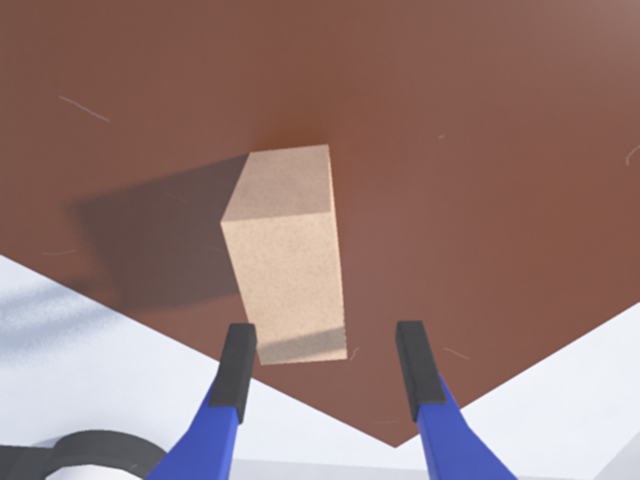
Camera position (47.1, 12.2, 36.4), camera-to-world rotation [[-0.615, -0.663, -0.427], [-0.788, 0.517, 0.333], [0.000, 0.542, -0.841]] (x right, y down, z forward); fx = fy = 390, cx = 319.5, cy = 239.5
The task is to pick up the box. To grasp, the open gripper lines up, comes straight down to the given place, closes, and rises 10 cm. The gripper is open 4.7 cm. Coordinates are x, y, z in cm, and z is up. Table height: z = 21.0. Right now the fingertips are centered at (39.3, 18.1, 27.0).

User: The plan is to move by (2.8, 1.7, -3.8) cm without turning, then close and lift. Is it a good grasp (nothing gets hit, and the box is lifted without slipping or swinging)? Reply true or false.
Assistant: false

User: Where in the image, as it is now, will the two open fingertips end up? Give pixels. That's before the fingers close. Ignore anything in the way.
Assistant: (191, 243) and (307, 241)

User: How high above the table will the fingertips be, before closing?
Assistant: 2.3 cm

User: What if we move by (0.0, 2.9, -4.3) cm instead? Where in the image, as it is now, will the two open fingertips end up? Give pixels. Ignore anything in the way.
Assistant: (223, 290) and (326, 288)
